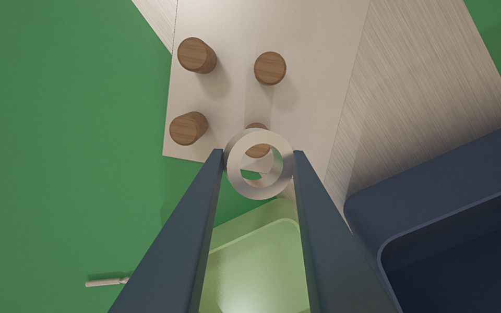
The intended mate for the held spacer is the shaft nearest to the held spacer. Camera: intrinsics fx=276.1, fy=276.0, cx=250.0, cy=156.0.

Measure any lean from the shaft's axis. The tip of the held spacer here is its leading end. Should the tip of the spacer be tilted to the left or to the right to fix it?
The tip should be tilted to the right.
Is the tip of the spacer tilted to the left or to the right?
The tip is tilted to the left.
